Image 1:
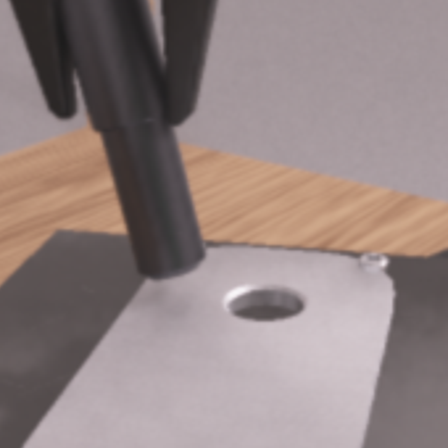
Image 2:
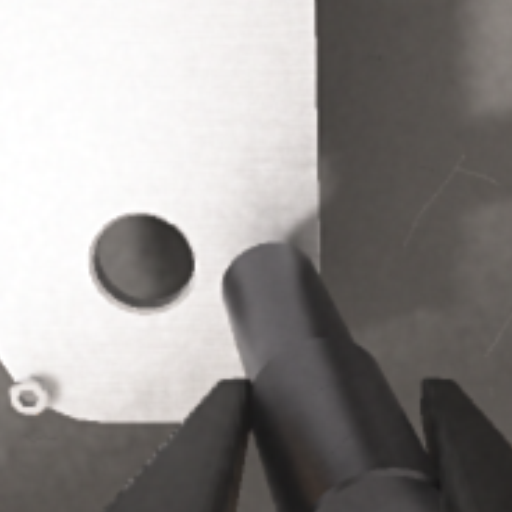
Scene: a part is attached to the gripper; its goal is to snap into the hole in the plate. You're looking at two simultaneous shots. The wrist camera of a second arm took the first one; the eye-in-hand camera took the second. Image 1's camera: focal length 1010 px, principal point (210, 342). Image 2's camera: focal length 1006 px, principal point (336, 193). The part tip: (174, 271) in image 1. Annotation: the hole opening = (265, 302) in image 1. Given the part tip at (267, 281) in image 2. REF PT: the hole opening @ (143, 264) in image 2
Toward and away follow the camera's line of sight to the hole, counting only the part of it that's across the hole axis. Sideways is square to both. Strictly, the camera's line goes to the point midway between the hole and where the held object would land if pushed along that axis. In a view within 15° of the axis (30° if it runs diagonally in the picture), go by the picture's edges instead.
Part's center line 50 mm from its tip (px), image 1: (109, 25)
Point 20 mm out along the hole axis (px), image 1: (265, 209)
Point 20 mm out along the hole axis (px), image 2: (115, 315)
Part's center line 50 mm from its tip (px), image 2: (356, 494)
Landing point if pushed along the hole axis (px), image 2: (269, 270)
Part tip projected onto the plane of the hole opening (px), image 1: (175, 291)

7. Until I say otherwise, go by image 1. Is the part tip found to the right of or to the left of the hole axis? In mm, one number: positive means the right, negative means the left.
-18

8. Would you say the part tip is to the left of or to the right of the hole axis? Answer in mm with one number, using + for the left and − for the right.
18

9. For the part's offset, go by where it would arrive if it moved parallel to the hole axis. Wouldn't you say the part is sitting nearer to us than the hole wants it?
No

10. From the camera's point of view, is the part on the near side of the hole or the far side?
The far side.

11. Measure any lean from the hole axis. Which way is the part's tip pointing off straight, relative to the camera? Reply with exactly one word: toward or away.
toward
